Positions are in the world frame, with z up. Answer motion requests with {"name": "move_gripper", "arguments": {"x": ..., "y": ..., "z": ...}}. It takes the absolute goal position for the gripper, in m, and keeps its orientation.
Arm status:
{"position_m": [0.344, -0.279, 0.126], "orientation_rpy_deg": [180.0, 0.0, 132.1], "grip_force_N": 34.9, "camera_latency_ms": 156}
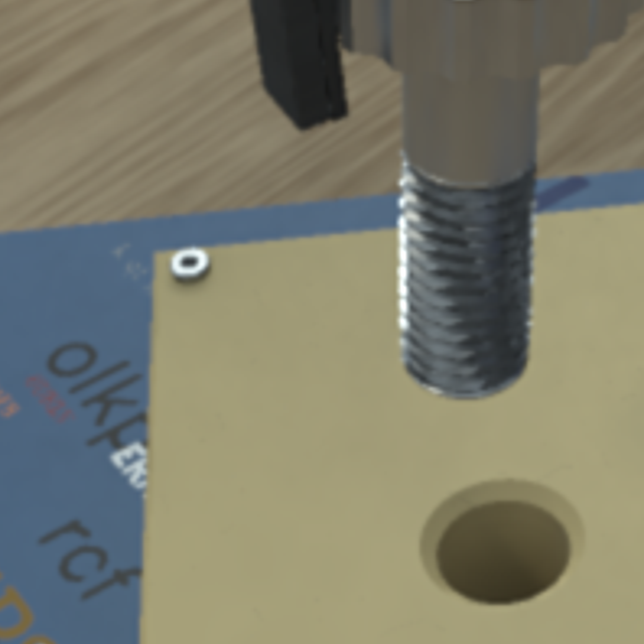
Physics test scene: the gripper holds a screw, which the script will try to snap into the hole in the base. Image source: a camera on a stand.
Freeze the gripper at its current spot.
{"name": "move_gripper", "arguments": {"x": 0.344, "y": -0.279, "z": 0.126}}
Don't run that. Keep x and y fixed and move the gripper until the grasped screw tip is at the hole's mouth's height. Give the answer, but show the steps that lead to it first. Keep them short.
Now at [0.344, -0.279, 0.126]
Move by [0.000, 0.000, -0.029]
x: 0.344 + 0.000 = 0.344
y: -0.279 + 0.000 = -0.279
z: 0.126 - 0.029 = 0.097
Answer: {"name": "move_gripper", "arguments": {"x": 0.344, "y": -0.279, "z": 0.097}}
